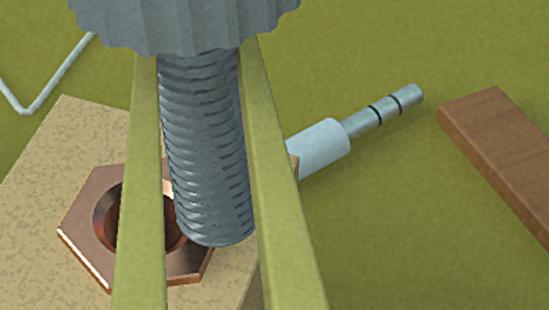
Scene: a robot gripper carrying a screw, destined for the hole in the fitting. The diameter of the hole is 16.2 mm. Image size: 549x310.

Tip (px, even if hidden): (219, 216)
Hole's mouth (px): (143, 216)
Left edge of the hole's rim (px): (102, 219)
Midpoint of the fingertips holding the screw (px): (193, 15)
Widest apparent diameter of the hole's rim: 83 px
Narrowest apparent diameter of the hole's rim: 66 px
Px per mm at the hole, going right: 5.1
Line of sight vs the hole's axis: 38.9°
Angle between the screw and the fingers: 97.8°
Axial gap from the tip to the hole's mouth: 5 mm
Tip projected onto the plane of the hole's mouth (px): (219, 232)
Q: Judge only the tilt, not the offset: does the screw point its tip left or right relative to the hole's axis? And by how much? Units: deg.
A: Right, 4.0°
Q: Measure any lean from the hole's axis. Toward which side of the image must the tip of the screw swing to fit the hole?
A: Left
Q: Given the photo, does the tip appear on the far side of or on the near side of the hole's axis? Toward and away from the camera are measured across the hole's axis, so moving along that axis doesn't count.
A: Near side
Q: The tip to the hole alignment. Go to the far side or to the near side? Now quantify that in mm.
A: Far side, 5 mm
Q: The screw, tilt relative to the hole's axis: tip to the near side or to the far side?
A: Near side
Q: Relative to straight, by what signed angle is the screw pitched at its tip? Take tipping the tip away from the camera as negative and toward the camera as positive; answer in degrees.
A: +4.2°
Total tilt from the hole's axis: 5.8°
